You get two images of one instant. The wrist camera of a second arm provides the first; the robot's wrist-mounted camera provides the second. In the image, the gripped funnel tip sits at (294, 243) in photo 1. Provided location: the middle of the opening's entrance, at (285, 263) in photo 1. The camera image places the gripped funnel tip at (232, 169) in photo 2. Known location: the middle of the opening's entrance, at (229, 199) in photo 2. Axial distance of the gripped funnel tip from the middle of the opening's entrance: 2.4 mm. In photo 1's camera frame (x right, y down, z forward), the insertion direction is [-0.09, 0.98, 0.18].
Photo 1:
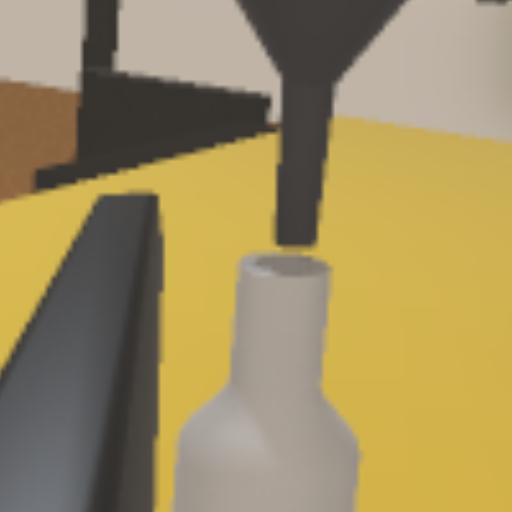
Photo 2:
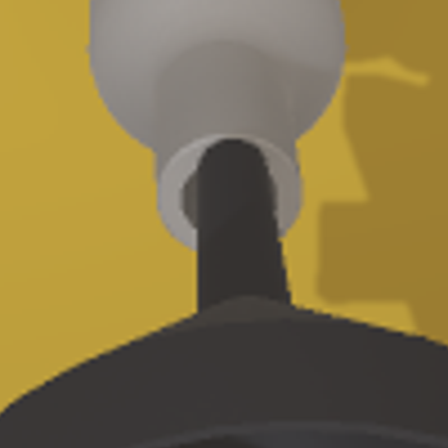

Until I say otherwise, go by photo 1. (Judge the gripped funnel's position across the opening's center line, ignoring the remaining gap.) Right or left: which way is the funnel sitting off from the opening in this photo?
right
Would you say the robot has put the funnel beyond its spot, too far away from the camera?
Yes
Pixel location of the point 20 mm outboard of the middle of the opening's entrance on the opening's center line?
(295, 150)
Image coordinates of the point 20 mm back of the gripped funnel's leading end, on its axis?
(304, 132)
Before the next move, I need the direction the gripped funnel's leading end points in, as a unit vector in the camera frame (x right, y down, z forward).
[-0.09, 0.98, 0.18]
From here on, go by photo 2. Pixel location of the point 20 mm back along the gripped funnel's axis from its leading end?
(242, 280)
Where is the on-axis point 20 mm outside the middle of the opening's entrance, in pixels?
(238, 310)
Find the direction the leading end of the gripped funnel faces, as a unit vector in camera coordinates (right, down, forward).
[-0.06, -0.65, 0.76]
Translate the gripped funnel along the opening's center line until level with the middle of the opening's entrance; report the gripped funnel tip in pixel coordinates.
(231, 157)
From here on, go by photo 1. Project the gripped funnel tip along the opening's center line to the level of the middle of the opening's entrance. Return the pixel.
(293, 256)
